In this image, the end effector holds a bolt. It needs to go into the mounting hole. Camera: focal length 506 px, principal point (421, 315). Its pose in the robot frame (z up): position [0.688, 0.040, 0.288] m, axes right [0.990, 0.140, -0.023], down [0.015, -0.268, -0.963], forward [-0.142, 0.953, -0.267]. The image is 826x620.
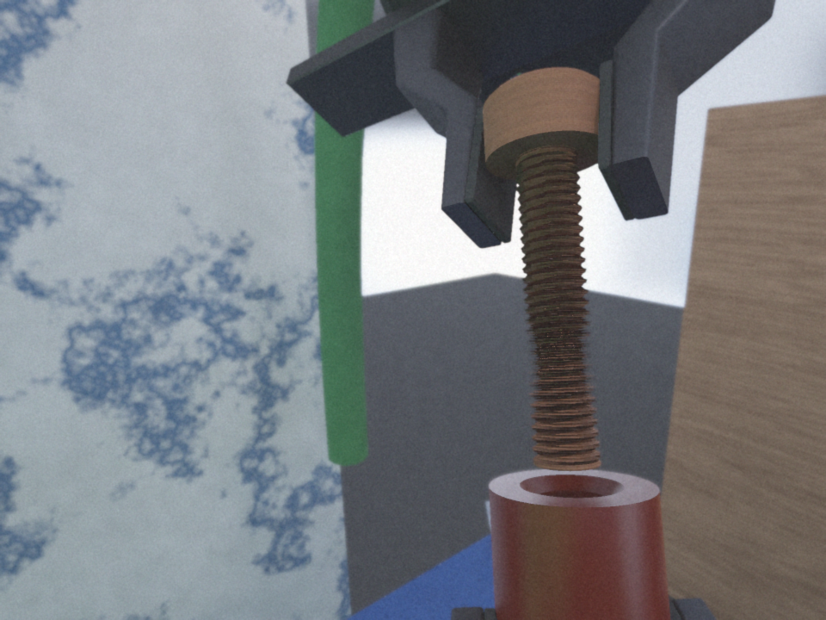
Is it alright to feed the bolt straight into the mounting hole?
Yes. It's lined up and straight, so slide it straight in.

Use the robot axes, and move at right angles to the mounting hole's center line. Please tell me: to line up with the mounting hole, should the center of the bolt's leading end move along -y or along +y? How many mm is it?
-y, 0.1 mm

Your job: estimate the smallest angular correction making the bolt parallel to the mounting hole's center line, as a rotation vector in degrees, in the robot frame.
[0, 0, 0]

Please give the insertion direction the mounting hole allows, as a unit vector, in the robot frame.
[0.07, -0.36, -0.93]

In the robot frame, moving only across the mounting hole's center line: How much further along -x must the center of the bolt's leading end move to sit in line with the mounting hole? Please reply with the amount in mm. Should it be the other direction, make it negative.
-0.3

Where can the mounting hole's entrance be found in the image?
(570, 485)

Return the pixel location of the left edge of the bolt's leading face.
(533, 464)

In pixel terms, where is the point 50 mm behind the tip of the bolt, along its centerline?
(545, 140)

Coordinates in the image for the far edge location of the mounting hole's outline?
(569, 477)

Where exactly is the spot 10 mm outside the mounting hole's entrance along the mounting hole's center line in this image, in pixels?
(565, 415)

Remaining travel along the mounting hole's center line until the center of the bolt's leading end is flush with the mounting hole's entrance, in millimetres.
2.9 mm

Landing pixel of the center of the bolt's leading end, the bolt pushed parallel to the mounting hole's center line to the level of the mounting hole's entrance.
(568, 484)
